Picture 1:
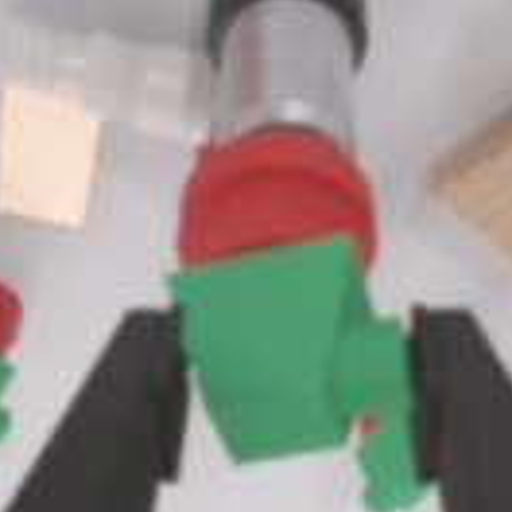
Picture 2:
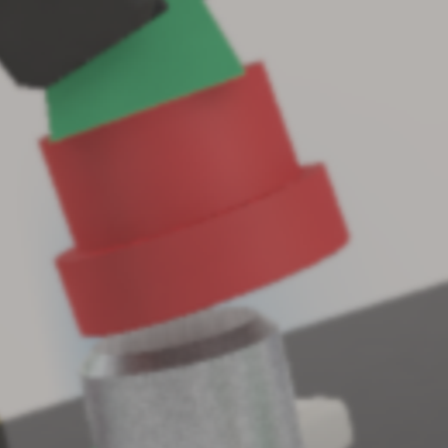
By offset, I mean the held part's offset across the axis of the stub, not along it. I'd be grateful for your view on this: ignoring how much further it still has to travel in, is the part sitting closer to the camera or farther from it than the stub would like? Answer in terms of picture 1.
farther

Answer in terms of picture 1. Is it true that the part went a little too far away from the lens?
Yes

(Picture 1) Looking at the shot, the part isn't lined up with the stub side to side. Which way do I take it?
Right

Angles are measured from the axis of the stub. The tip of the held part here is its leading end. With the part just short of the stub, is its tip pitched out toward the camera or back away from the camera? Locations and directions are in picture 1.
Back away from the camera

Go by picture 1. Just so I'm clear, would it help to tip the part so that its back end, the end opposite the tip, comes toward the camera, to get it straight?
No

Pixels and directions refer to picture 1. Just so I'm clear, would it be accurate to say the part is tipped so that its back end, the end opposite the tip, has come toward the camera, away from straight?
Yes
